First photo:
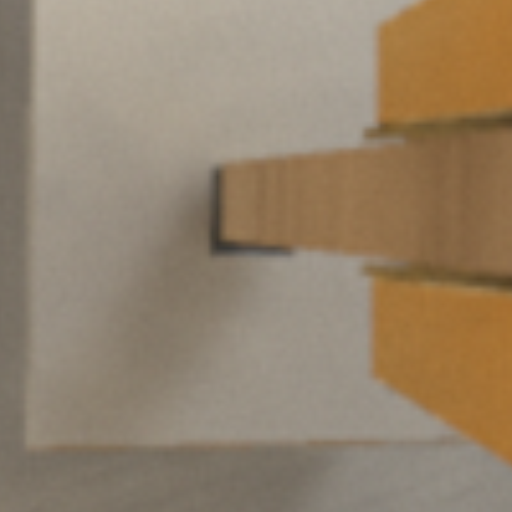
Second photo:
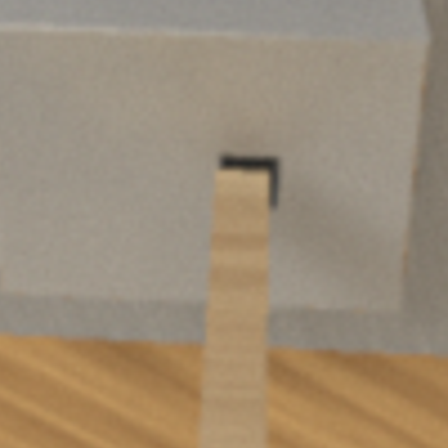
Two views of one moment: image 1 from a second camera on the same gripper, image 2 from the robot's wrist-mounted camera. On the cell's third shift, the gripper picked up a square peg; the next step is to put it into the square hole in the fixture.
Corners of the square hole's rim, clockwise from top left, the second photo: (219, 155), (280, 157), (278, 207), (218, 205)
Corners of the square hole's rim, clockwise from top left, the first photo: (212, 167), (294, 168), (293, 255), (210, 255)
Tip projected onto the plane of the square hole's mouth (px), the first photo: (253, 201)
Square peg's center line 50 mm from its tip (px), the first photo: (457, 202)
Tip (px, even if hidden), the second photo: (241, 188)
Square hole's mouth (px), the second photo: (249, 181)
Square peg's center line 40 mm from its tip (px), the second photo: (232, 432)
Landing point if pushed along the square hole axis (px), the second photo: (242, 181)
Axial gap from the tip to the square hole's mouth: 1.7 mm
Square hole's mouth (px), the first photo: (253, 211)
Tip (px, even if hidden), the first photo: (260, 201)
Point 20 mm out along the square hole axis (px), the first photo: (352, 213)
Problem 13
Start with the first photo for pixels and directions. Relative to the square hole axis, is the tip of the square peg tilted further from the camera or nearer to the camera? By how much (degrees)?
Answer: Further, 10.1°
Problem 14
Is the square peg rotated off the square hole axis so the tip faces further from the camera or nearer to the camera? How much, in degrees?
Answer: Further, 10.1°
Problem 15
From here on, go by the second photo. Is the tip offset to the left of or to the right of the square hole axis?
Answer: Left
